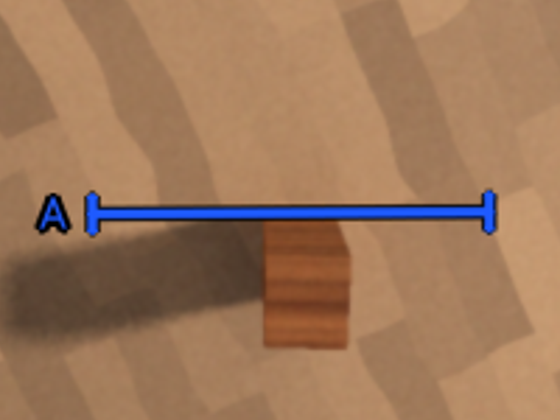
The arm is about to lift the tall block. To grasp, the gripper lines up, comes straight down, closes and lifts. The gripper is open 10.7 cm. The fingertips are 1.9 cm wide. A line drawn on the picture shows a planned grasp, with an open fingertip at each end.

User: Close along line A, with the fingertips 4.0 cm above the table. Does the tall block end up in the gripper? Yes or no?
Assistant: Yes
